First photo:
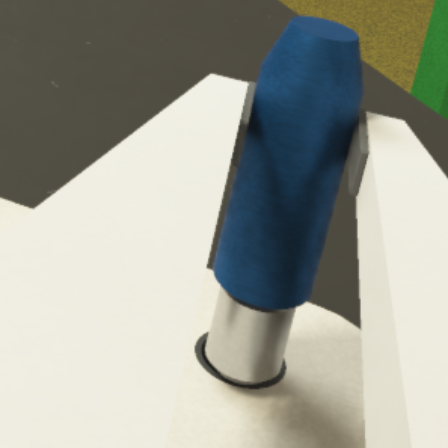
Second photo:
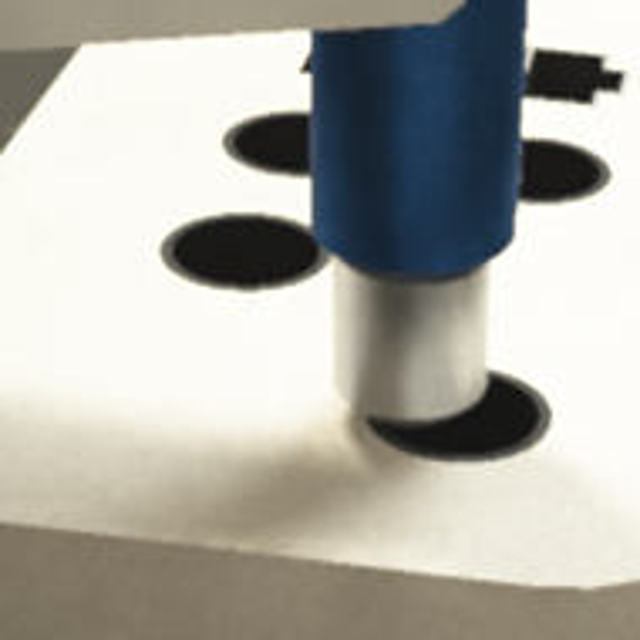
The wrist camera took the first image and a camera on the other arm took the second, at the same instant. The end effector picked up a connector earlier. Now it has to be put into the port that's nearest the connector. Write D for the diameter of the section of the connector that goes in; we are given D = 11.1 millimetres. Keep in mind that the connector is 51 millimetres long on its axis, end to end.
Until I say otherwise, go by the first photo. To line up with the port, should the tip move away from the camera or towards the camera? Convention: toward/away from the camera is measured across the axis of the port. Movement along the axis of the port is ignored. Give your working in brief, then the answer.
The first photo: tip at [240, 366], port at [240, 357]
The second photo: tip at [408, 399], port at [459, 412]
Let g be the gap along the axis, d the offset away from the first photo's camera, and s the offset to the right in the first photo
s ≈ 0.4 mm
In the first photo it looks -1.1 mm out along the axis: 0.84 g + 0.55 d = -1.1
In the second photo it looks -3.7 mm across the axis (right is positive): 1.0 d - 0.04 s = -3.7
Solving: g = 1.1 mm, d = -3.7 mm
Final answer: Away

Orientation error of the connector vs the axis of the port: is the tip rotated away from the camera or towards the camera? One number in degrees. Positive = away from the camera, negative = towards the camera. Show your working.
Tip at [240, 366]
50 mm back along its center line: [322, 38]
If it were straight, that would be at [322, 38]
The difference has a component of 0.0 px away from the camera
At about 2.12 px/mm, that's 0.0 / 2.12 = 0.0 mm
Its back end leans asin(0.0 / 50) = 0° that way
Final answer: 0
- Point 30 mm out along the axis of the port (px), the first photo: [286, 170]
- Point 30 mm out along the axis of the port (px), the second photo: [475, 23]
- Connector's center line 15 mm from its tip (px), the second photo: [414, 212]
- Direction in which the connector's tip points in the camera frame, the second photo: [-0.08, 0.83, 0.56]
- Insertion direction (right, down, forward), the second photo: [-0.08, 0.83, 0.56]
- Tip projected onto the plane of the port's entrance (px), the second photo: [408, 411]
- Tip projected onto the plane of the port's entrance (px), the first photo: [239, 372]
